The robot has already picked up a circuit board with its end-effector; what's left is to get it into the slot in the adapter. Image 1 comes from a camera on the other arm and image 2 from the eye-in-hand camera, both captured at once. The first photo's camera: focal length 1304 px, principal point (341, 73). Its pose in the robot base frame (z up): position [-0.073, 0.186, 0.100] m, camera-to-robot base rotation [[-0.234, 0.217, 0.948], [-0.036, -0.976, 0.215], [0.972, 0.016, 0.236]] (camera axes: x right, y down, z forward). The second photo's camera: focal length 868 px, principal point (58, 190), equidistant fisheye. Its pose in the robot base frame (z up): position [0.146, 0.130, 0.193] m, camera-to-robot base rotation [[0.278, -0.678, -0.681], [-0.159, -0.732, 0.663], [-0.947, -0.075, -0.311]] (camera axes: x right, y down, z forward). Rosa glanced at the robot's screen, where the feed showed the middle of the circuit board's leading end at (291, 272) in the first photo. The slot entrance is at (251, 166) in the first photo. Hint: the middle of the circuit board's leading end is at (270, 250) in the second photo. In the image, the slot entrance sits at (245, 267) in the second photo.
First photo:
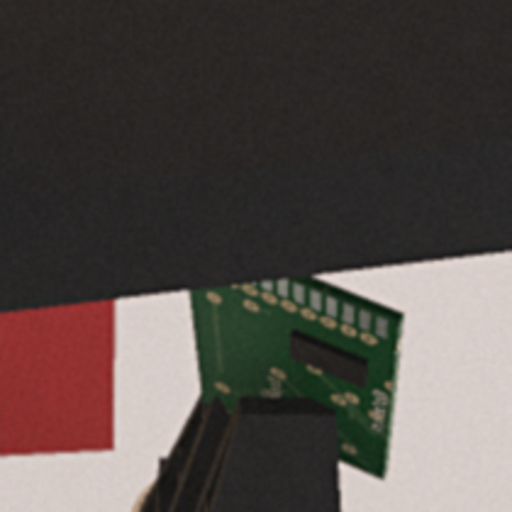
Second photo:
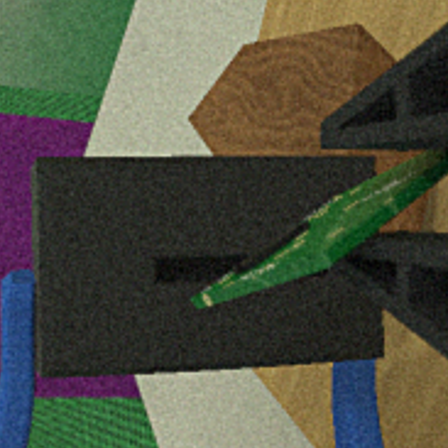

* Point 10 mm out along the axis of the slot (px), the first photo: (261, 232)
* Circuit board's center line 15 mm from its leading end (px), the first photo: (292, 343)
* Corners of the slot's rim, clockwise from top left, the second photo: (155, 257), (328, 252), (329, 275), (156, 282)
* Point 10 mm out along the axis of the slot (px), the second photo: (266, 265)
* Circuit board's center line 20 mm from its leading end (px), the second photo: (337, 222)
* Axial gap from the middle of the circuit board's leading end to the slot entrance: 19 mm
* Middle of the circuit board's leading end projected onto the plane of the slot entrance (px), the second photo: (229, 257)
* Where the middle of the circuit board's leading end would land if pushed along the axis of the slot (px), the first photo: (275, 151)
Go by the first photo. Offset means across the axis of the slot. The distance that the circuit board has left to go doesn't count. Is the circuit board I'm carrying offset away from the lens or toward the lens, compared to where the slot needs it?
It's offset away from the lens.
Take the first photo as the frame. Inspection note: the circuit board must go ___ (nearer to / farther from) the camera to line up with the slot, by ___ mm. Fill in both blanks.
Nearer to, 2 mm
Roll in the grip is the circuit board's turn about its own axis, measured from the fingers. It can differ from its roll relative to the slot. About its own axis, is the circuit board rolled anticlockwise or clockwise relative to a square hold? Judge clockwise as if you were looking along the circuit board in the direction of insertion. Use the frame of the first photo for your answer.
Anticlockwise
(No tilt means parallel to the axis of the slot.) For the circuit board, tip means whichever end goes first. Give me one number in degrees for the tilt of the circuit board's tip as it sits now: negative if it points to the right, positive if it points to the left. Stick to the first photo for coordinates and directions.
-4°
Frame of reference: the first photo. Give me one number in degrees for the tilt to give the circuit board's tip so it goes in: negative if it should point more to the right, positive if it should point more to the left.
+4°
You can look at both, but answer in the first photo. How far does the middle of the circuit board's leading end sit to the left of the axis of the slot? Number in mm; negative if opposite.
-3
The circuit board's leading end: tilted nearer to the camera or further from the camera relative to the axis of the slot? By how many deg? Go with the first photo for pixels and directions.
6° nearer
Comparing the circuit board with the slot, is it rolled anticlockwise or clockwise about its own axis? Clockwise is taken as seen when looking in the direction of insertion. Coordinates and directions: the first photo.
Anticlockwise
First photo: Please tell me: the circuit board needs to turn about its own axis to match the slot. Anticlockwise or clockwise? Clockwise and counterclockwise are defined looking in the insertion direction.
Clockwise
